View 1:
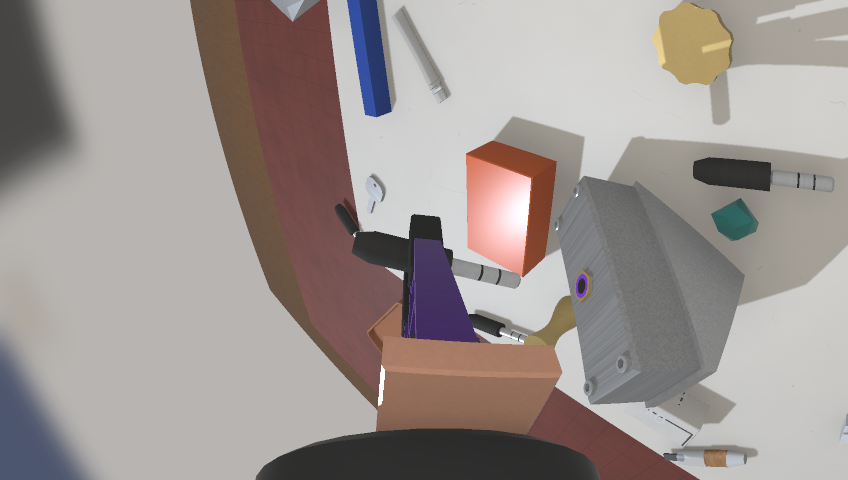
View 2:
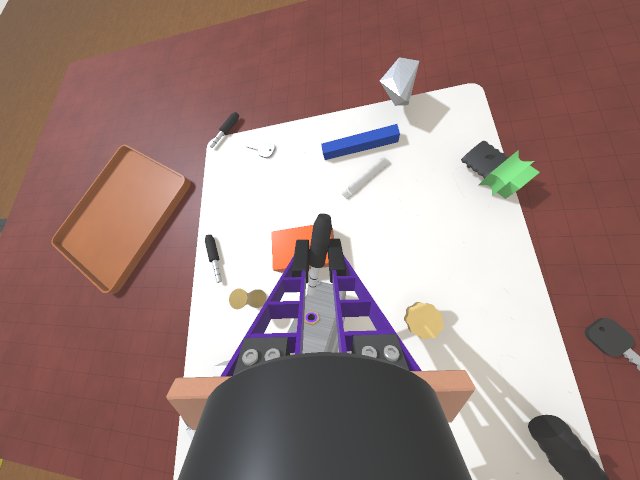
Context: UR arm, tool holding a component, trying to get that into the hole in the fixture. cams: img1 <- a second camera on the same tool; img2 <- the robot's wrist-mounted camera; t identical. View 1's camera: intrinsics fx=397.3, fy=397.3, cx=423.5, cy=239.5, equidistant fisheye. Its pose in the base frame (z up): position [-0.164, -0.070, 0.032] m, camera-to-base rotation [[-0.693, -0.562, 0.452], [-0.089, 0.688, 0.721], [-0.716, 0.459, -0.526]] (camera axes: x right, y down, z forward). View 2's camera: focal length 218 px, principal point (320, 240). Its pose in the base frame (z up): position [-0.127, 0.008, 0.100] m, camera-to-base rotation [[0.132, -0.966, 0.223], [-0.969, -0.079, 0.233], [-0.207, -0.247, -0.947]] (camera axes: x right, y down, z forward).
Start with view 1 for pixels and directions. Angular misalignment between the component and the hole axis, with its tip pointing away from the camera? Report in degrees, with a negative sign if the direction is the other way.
4

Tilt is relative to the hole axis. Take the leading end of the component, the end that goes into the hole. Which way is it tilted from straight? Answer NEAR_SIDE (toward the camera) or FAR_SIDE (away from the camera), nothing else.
FAR_SIDE

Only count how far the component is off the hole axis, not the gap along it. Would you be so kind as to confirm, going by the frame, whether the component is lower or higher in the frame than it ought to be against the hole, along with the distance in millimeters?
Lower, 0.9 mm

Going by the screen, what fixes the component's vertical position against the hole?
Bring it higher

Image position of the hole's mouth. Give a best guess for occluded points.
(581, 285)

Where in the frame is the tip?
(518, 281)

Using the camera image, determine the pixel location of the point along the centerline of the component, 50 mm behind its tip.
(396, 253)

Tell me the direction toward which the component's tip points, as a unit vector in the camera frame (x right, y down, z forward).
[0.96, 0.24, 0.16]

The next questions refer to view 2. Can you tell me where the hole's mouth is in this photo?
(311, 317)

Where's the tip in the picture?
(311, 293)

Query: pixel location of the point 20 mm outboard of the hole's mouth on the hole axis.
(311, 300)

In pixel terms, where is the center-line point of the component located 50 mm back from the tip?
(320, 238)

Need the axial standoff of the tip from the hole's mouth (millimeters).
29.9 mm

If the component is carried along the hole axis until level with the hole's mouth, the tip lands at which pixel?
(311, 318)

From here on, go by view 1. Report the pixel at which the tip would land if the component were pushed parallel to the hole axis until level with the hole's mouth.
(582, 288)

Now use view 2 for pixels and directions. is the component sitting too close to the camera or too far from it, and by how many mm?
too close to the camera, 1.4 mm

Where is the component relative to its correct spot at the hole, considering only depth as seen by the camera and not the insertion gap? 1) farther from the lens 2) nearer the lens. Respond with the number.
2

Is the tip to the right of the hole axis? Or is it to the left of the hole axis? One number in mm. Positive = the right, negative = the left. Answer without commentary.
-0.1
